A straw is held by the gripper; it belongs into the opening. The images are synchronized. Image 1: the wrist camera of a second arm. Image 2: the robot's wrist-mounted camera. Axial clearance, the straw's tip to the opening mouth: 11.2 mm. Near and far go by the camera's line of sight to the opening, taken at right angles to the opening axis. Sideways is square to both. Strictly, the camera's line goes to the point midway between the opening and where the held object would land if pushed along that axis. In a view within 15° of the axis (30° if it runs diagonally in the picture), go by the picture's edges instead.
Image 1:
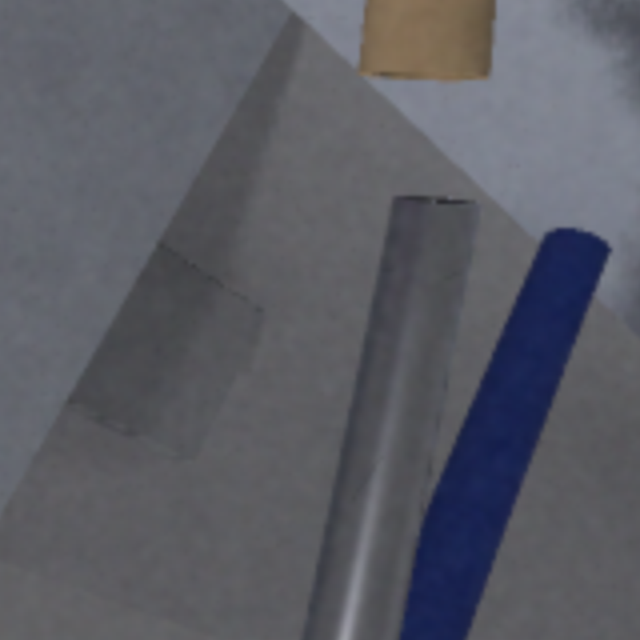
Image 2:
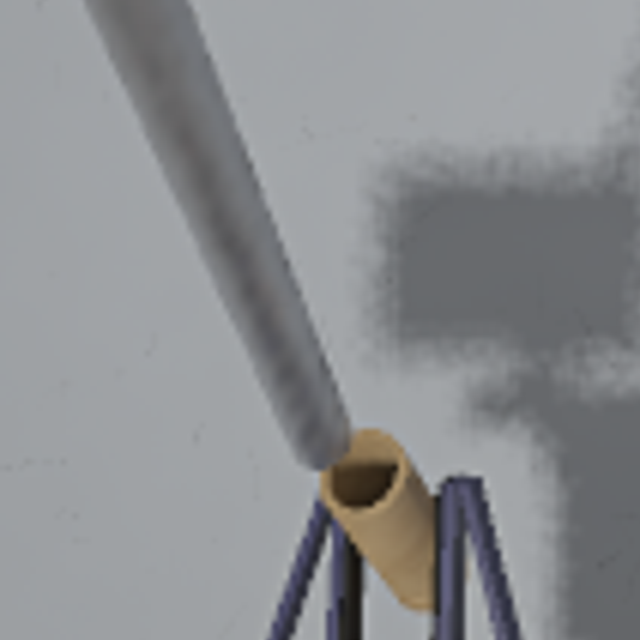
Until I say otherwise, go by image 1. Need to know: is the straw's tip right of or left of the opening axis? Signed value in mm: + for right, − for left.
2
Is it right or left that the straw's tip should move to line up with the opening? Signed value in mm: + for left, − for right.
2
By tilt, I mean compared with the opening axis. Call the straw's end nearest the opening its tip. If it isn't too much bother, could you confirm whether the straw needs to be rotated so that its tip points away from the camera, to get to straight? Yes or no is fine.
Yes
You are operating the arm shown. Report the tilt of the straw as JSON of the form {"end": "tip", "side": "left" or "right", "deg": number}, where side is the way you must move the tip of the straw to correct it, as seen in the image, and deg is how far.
{"end": "tip", "side": "left", "deg": 6}
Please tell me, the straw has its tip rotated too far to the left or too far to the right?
Too far to the right.
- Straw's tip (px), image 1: (438,200)
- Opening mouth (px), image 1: (425,76)
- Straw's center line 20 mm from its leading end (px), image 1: (391,434)
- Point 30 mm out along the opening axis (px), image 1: (393,421)
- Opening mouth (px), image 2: (362,473)
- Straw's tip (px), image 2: (322,438)
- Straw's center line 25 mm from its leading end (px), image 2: (286,353)
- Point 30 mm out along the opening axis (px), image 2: (296,376)
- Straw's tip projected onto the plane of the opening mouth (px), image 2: (346,472)
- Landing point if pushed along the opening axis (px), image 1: (449,76)
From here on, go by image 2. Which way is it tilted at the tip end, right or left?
left
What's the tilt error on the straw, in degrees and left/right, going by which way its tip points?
7° left
